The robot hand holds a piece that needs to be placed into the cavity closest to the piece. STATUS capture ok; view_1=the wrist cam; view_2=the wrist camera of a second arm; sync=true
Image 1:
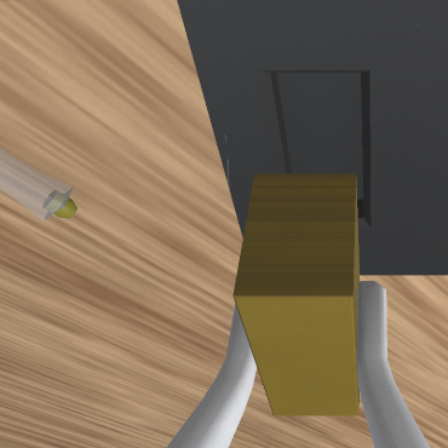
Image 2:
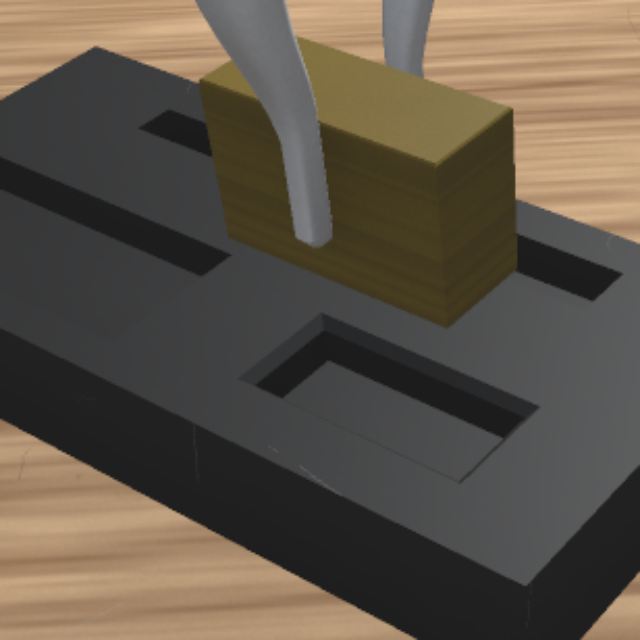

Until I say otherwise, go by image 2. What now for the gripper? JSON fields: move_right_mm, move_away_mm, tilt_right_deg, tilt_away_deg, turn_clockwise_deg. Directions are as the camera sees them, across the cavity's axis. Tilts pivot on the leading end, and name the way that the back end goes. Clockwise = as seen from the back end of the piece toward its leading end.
{"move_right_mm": 0.0, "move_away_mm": 0.0, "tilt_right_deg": 0, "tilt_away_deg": 0, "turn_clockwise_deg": 0}
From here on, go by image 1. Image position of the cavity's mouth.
(322, 160)
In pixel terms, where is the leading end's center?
(315, 250)
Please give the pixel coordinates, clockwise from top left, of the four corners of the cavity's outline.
(269, 78), (360, 78), (363, 223), (293, 223)
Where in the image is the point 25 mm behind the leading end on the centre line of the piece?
(307, 350)
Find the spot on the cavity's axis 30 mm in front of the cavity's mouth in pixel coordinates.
(315, 253)
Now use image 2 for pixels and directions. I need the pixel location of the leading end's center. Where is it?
(370, 254)
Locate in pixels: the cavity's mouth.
(386, 392)
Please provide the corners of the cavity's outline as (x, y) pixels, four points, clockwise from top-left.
(252, 377), (322, 321), (524, 408), (458, 472)
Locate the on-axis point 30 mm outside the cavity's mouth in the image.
(370, 249)
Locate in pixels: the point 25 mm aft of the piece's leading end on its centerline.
(354, 114)
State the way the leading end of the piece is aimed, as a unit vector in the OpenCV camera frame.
[0.03, 0.68, 0.74]
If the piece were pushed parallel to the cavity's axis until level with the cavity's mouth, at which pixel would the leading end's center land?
(386, 392)
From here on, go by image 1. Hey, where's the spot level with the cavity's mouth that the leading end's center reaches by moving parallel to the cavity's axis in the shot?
(322, 160)
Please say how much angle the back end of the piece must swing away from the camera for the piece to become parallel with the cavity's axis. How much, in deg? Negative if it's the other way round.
0.0
